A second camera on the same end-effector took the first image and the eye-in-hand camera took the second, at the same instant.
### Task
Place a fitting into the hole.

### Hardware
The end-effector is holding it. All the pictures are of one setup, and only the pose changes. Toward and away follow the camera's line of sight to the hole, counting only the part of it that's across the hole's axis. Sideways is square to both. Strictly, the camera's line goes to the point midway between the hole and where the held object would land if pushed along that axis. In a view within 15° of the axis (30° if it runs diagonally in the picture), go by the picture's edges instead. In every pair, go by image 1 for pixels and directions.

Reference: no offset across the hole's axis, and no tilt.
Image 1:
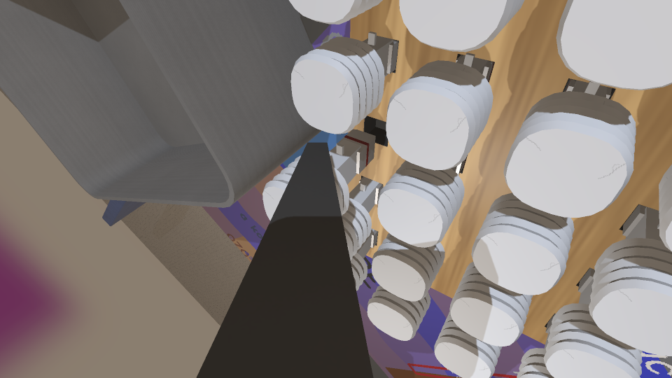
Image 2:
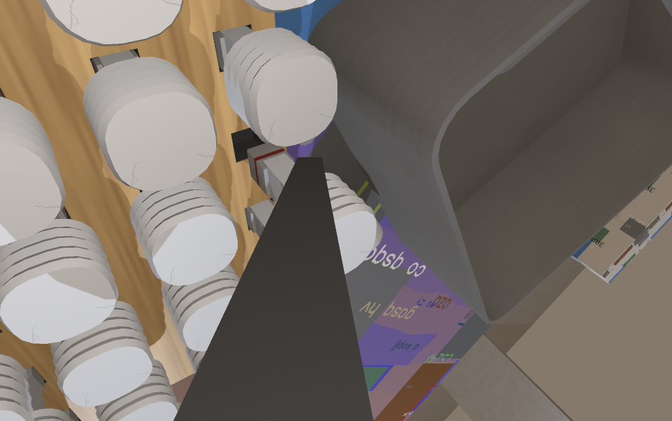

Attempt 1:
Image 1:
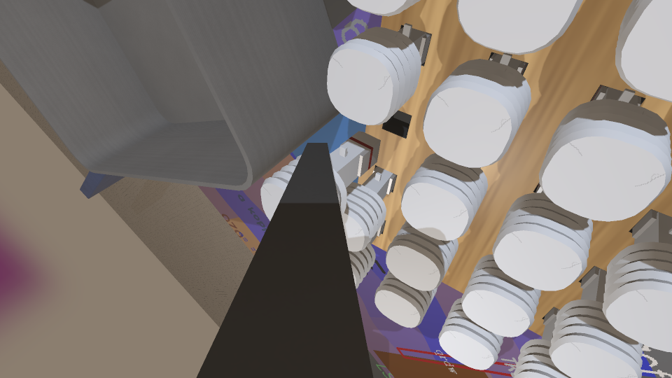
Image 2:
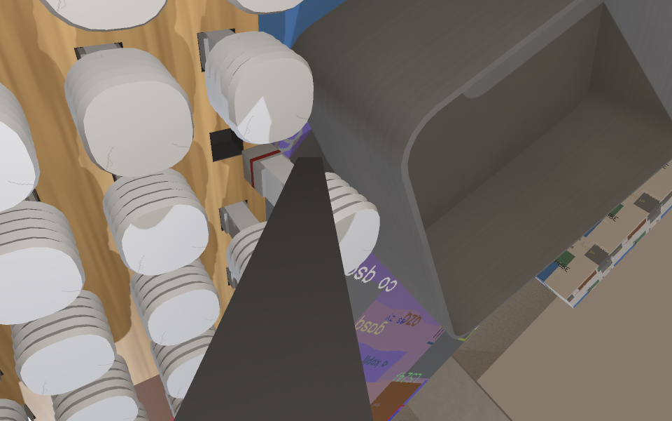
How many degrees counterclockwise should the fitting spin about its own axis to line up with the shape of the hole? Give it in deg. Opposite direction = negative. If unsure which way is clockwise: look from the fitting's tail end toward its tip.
-1
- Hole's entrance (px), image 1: [396, 122]
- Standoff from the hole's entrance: 15.7 mm

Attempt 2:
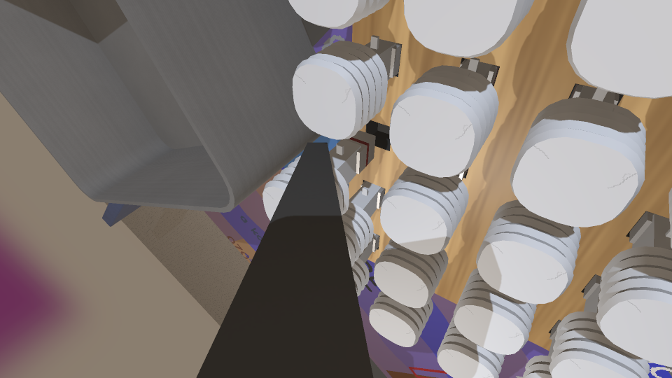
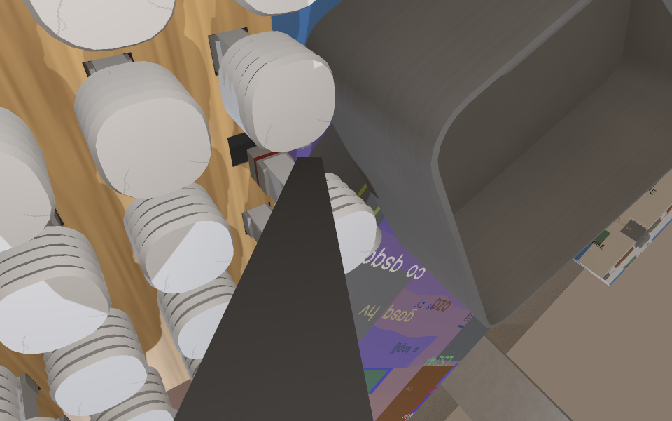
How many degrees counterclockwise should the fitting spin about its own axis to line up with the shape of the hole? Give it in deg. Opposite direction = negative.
0
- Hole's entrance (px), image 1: [378, 135]
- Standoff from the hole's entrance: 6.5 mm

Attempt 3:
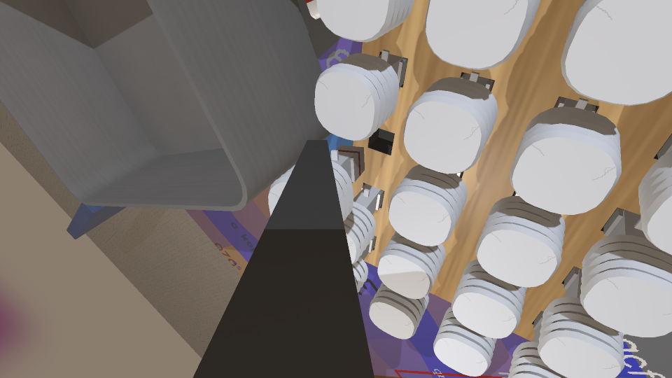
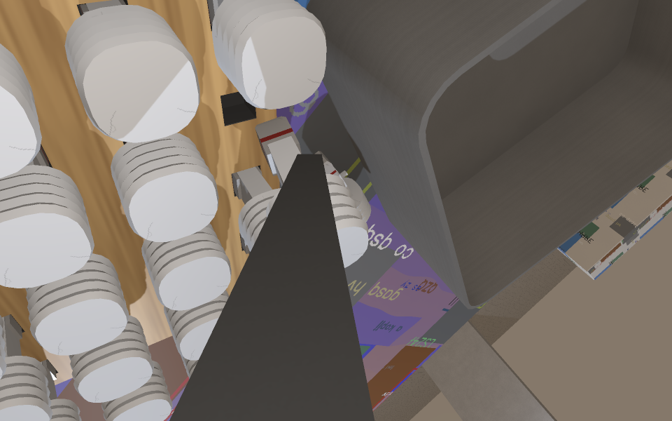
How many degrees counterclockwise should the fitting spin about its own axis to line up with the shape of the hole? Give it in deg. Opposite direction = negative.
-12
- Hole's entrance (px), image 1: [380, 140]
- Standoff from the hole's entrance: 16.4 mm

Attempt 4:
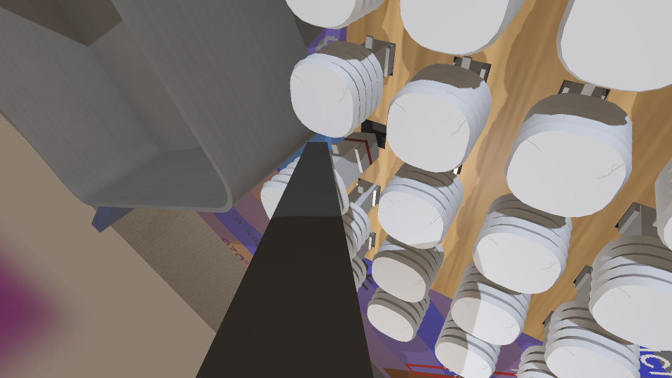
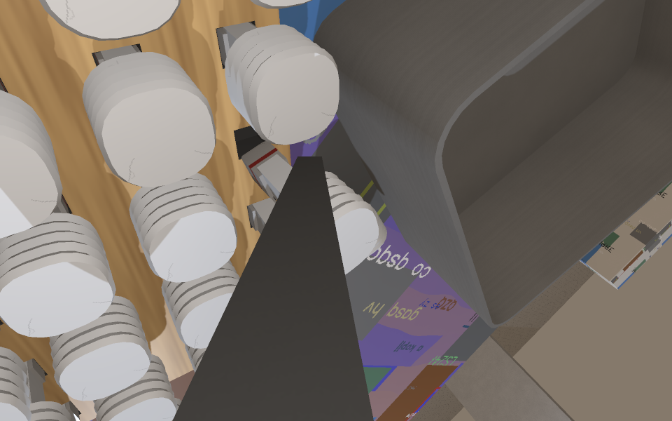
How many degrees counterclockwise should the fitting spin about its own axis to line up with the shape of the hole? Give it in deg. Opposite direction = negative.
-16
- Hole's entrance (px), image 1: [373, 133]
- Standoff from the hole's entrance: 7.9 mm

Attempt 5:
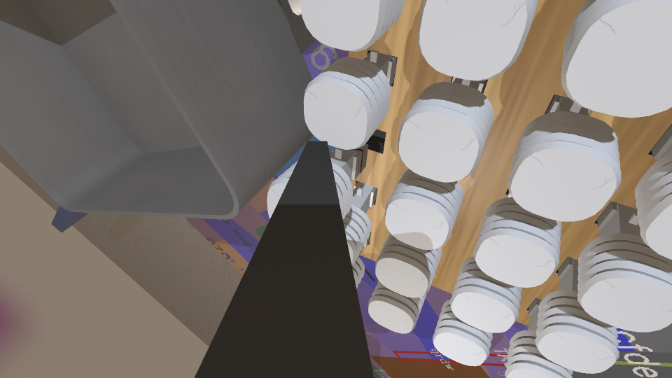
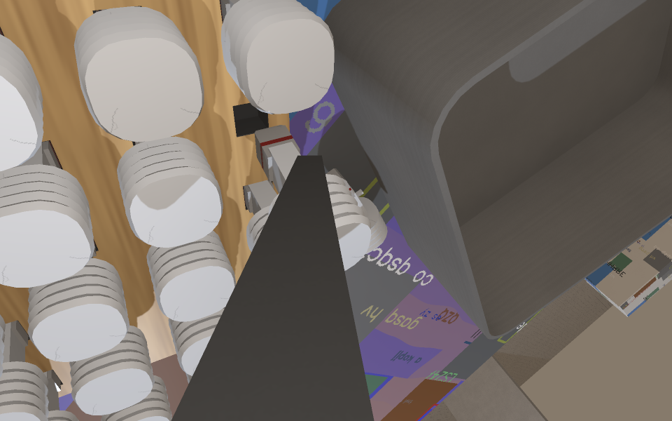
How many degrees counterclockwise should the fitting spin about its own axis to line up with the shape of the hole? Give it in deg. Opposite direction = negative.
-2
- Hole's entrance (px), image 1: [372, 139]
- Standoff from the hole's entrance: 11.4 mm
